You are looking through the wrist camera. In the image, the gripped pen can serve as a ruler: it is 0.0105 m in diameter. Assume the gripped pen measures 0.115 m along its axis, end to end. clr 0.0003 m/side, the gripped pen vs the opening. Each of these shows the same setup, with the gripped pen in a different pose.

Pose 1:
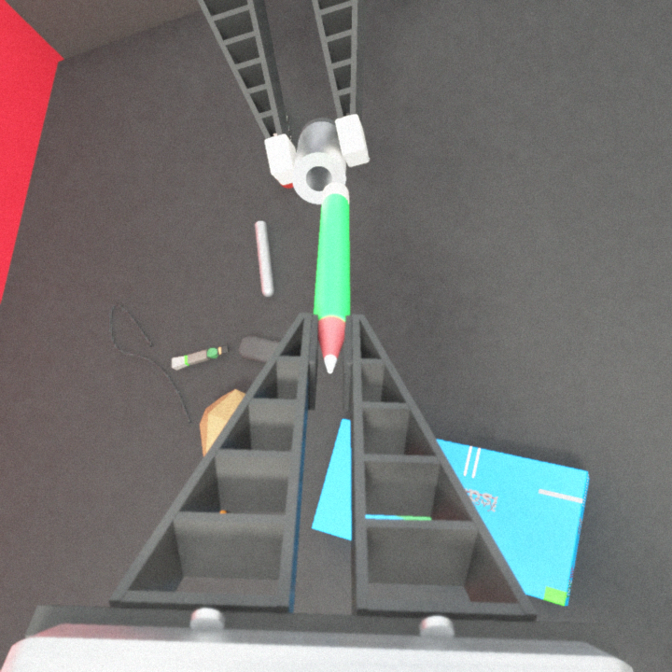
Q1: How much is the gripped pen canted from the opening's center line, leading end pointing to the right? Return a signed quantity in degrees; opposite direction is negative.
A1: 0
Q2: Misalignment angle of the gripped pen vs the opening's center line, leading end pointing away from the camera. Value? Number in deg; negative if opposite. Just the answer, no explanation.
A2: 0
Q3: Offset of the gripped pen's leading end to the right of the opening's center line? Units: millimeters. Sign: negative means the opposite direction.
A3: 7.2
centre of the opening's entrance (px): [318, 178]
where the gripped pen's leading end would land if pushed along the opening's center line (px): [336, 183]
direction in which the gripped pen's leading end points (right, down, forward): [0.02, -0.58, 0.82]

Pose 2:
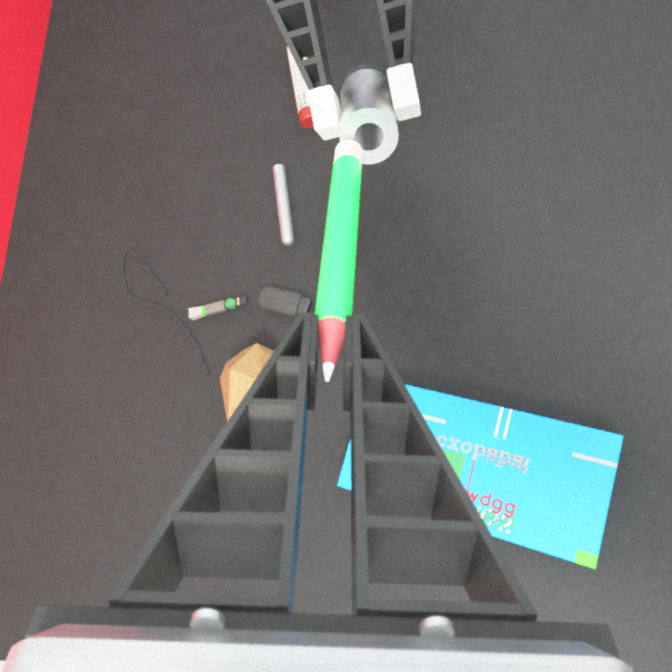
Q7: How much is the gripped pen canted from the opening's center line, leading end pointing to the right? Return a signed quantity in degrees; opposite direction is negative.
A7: 3
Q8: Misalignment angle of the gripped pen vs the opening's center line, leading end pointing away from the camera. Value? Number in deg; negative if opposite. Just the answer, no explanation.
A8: -5
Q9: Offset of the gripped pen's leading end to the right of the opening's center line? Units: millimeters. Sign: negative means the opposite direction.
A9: -7.7
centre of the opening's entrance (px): [368, 136]
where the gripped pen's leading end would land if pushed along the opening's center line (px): [349, 150]
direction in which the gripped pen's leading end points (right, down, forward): [0.07, -0.72, 0.69]

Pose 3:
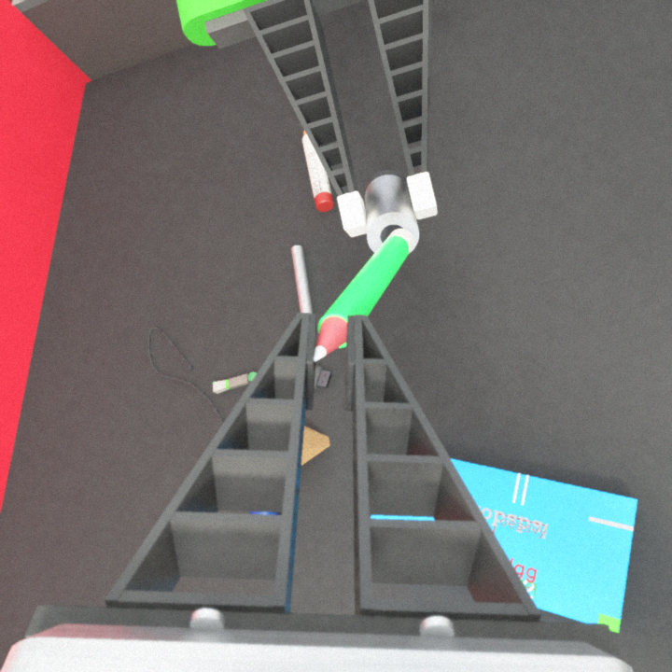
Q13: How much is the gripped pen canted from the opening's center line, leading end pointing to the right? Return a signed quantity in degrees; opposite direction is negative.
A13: 13
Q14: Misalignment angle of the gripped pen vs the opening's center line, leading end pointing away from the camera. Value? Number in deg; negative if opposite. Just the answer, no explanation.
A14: 14
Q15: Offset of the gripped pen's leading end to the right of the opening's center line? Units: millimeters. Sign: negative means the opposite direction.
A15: 3.3
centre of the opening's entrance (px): [393, 236]
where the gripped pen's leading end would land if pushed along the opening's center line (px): [399, 228]
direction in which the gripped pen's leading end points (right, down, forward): [0.29, -0.39, 0.87]

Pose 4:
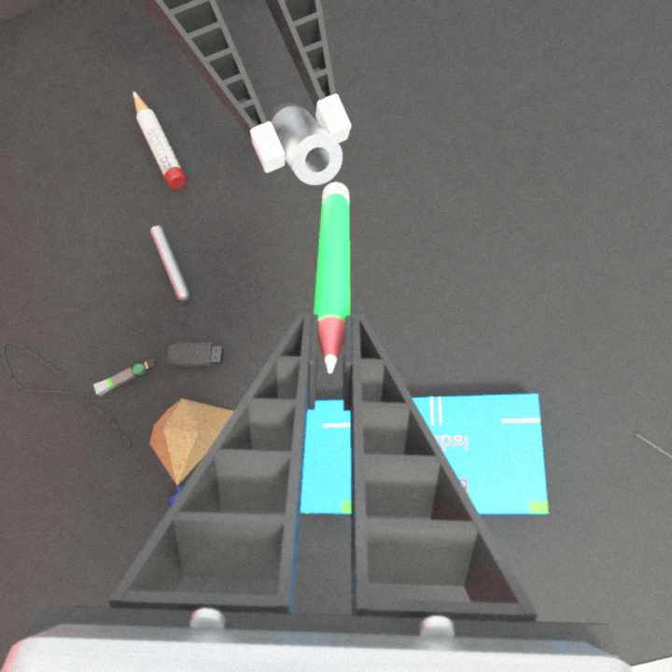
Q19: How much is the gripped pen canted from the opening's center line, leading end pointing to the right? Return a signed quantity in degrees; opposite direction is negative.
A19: 19
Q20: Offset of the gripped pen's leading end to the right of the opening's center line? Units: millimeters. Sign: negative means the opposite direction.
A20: 0.2
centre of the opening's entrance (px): [317, 159]
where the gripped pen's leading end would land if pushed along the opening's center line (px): [318, 172]
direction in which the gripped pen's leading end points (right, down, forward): [0.02, -0.58, 0.82]

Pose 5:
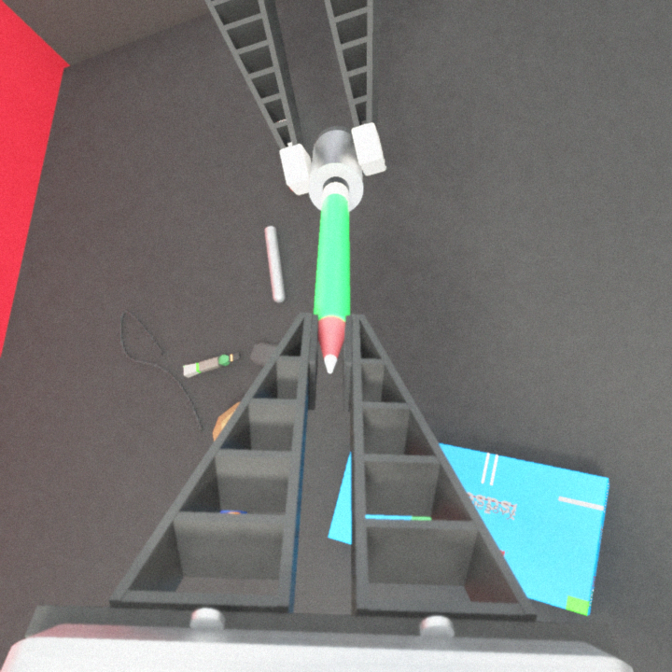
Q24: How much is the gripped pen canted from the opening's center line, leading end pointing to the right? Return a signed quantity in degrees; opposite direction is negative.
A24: 0
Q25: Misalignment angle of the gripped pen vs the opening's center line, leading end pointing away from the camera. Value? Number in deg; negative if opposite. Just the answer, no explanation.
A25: 0
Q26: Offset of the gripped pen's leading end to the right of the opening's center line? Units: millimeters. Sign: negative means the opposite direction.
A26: 0.0
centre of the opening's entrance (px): [335, 189]
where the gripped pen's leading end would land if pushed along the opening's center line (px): [335, 189]
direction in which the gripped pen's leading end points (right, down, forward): [0.02, -0.58, 0.82]

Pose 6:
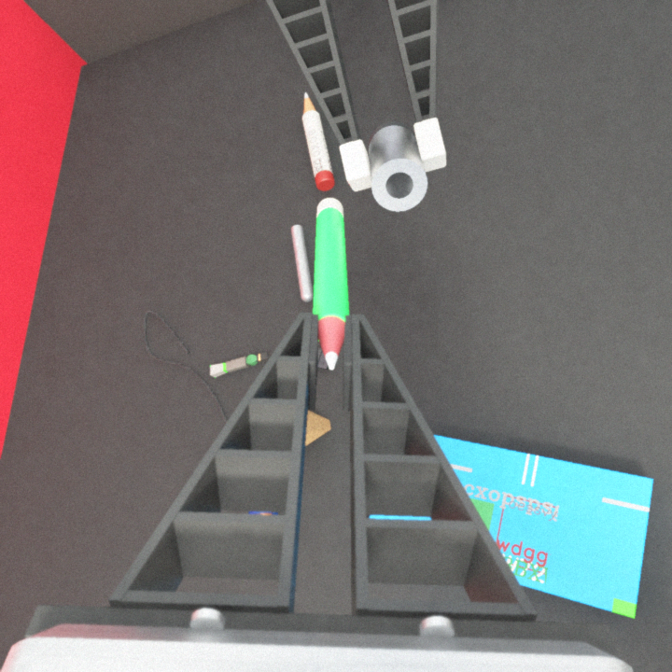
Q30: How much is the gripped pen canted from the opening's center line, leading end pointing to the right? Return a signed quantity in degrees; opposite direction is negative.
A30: -2
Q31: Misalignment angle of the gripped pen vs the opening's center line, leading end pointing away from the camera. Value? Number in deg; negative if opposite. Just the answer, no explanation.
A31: 4
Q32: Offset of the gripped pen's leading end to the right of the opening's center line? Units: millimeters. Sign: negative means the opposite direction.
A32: -28.5
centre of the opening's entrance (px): [399, 185]
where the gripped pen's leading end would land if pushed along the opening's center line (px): [330, 207]
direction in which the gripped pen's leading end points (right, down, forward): [0.00, -0.52, 0.85]
